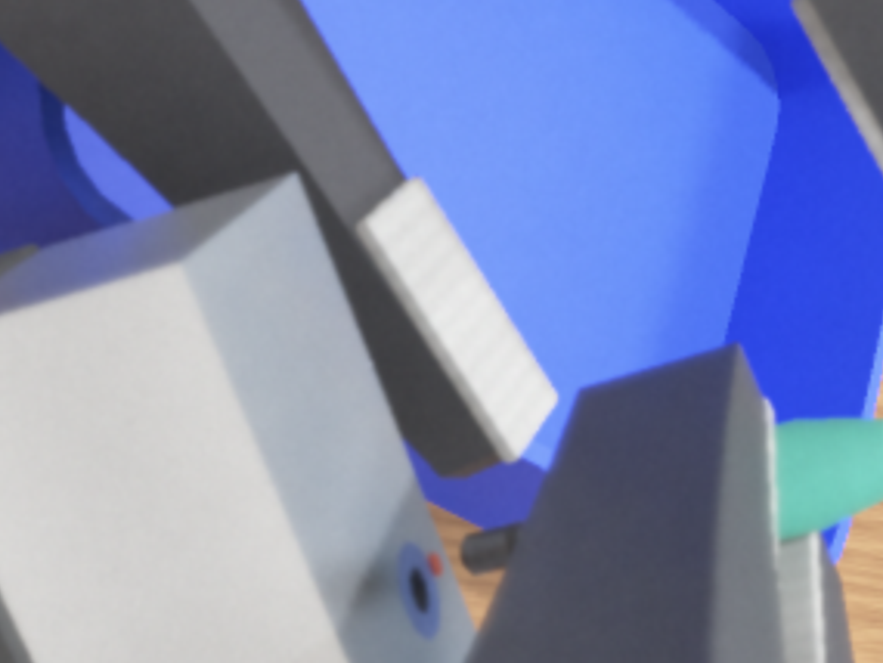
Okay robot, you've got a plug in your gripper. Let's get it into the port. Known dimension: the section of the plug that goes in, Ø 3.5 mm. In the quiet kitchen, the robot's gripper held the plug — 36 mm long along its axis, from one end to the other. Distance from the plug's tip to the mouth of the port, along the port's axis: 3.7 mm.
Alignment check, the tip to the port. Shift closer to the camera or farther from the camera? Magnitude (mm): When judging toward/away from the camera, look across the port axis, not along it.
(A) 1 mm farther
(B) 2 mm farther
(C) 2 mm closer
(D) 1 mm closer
C
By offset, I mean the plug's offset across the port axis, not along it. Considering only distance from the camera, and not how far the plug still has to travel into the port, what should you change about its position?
Move it closer to the camera
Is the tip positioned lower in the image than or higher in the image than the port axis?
Higher
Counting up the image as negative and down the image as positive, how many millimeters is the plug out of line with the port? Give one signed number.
-2 mm
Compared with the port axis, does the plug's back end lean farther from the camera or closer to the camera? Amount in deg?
0.6 degrees closer
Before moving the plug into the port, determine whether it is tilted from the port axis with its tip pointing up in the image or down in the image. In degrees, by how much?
1.2 degrees up
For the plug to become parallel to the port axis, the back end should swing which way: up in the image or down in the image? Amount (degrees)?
1.2 degrees up
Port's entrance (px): (419, 590)
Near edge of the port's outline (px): (410, 592)
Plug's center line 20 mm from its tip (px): (698, 501)
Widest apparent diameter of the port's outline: 48 px
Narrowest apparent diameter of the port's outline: 17 px
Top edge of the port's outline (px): (413, 567)
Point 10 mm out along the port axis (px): (534, 560)
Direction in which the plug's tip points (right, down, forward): [-0.95, 0.24, 0.18]
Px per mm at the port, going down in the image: 12.4
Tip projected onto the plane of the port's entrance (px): (424, 567)
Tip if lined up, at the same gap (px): (461, 579)
